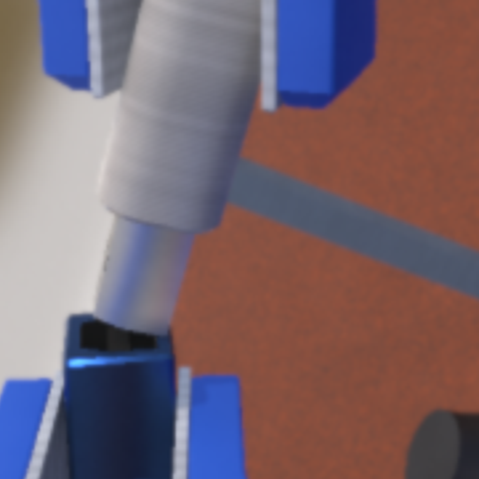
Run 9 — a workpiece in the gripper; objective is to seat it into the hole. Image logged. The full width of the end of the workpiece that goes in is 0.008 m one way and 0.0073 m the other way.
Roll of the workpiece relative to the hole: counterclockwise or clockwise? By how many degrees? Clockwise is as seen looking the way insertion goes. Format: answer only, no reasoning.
clockwise, 1 deg
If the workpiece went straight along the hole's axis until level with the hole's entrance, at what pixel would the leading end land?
(129,324)
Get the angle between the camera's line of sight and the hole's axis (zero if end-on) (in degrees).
65 deg
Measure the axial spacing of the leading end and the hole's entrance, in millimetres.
1.3 mm
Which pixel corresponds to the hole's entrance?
(118,332)
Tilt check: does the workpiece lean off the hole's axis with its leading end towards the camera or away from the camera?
away
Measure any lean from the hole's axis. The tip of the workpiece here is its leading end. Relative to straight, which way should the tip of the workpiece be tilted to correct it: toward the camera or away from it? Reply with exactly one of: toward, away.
toward
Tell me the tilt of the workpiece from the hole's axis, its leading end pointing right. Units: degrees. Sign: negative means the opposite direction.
-15
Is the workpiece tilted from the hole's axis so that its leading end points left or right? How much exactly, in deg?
left, 15 deg
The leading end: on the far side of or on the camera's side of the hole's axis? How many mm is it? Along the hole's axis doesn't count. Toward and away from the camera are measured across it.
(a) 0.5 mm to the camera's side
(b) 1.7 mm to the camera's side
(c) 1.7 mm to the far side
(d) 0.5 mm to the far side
c
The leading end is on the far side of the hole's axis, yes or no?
yes
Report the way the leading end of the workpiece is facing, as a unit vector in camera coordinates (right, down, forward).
[-0.26, 0.92, 0.29]
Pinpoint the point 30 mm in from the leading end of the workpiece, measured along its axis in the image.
(204,28)
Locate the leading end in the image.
(129,312)
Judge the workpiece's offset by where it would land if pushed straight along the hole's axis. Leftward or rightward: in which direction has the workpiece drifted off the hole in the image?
Rightward
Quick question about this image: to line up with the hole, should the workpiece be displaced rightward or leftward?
It should be displaced leftward.
